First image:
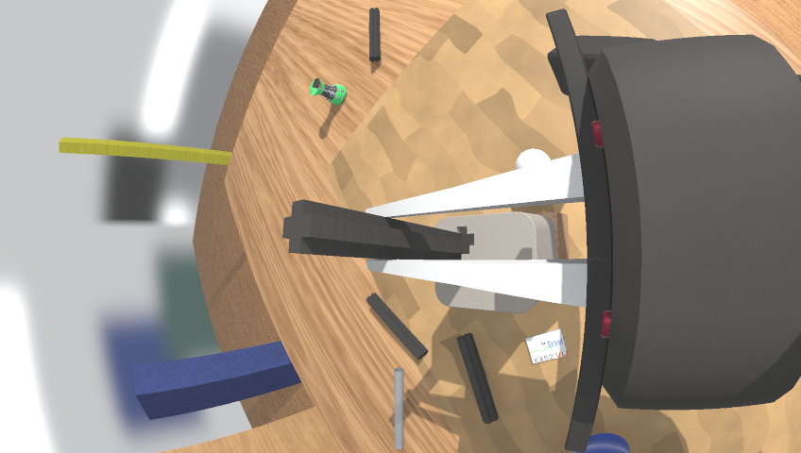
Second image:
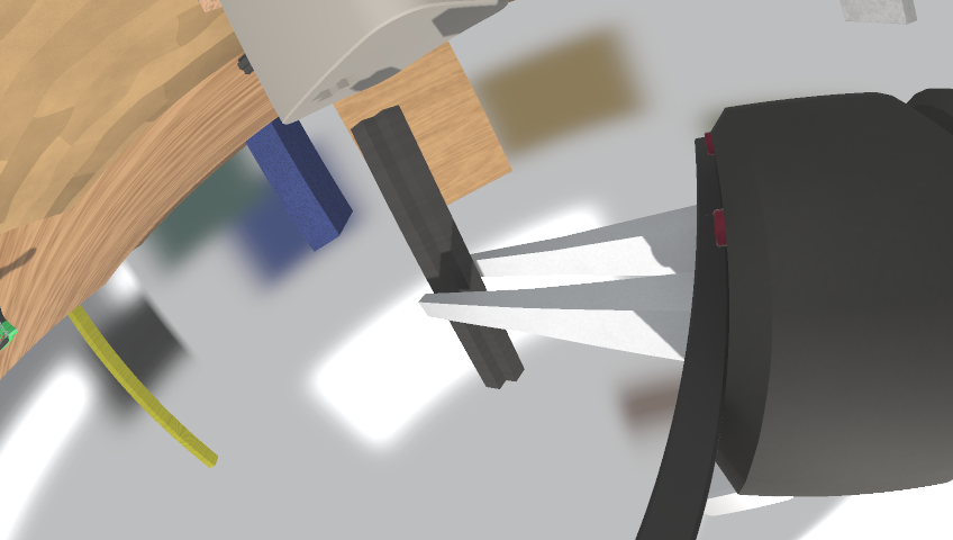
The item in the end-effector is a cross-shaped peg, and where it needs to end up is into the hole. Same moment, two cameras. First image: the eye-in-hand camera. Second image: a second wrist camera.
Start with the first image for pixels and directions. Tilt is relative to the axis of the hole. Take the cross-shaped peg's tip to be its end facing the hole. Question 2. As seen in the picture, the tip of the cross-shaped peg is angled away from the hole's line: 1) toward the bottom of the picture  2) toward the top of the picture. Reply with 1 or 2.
1

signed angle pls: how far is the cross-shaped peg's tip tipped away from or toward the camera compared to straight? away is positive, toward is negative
+2°

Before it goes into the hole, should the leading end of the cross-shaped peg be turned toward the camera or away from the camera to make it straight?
toward

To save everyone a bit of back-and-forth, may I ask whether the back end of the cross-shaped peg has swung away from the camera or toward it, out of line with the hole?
Toward

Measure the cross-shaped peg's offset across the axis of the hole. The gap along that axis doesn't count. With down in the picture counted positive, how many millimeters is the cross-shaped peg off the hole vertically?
4.1 mm

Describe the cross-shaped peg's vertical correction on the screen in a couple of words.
Move it up

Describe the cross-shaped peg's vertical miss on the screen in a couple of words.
Too far down

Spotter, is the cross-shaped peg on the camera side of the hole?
Yes

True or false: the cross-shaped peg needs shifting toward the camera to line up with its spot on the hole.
False

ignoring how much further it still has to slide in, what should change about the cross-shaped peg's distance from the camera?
make it farther
